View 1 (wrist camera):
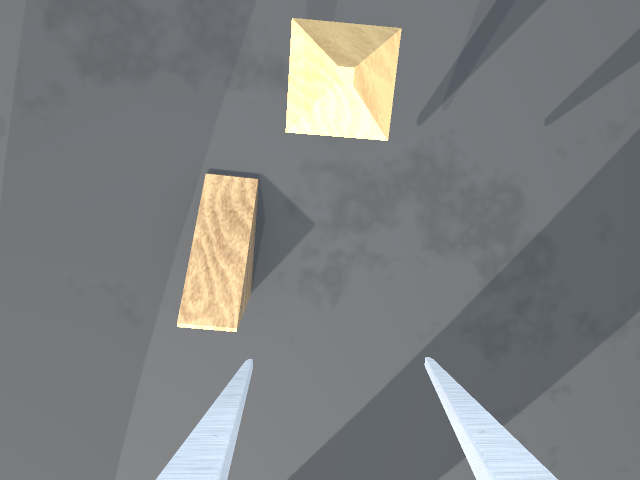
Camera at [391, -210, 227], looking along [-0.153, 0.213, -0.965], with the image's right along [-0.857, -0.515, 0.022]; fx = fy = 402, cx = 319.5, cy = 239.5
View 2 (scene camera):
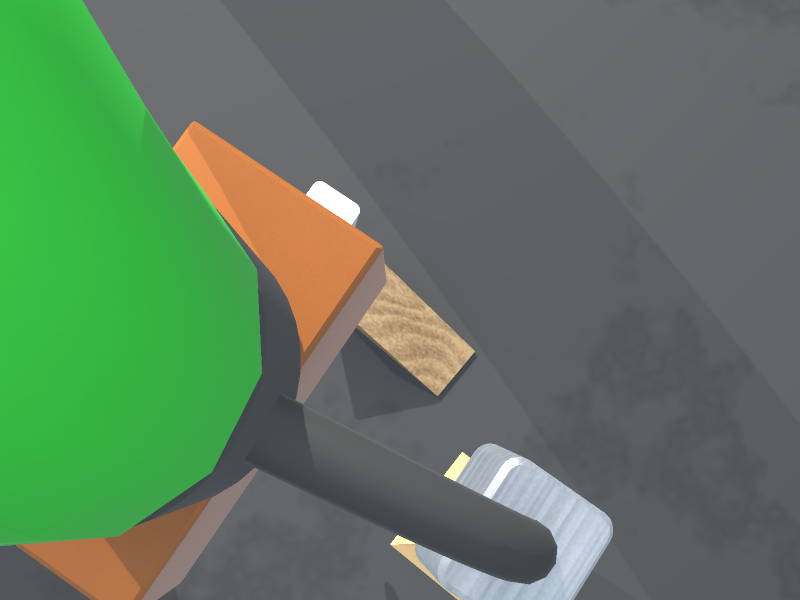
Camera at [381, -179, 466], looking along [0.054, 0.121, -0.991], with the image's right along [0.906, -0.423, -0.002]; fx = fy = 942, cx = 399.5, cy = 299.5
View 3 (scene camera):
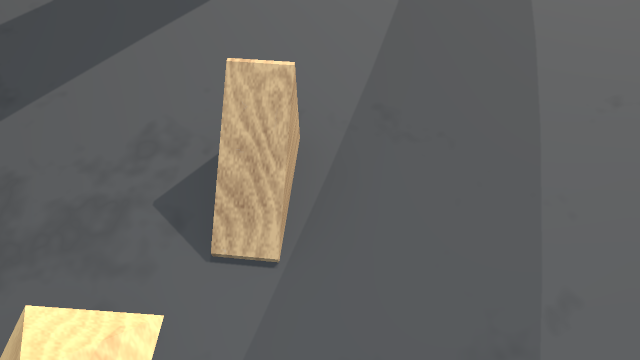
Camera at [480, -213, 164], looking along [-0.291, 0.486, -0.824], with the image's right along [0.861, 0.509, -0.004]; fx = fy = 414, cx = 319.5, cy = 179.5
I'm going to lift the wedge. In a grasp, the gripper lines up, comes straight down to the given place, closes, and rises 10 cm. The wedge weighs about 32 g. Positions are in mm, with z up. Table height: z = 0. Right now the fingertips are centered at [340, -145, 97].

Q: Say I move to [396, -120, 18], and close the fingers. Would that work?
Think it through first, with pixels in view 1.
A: Open fingertips: [159, 272] and [275, 271]
Their height above the table: 18 mm
Way in: clear.
The fingers overlap it by 21 mm from their tips.
Width at the pads: 29 mm
Once gripped, the pads press on it about 5° from head-on.
Weight: about 32 g
Center of mass: [223, 261], 6 mm horizontally from the middle of where it's gripped
The pads can hold that.
Answer: Yes

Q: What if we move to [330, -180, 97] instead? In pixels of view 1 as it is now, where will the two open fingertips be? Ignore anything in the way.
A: [326, 300] and [505, 298]

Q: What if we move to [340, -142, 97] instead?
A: [248, 370] and [419, 368]
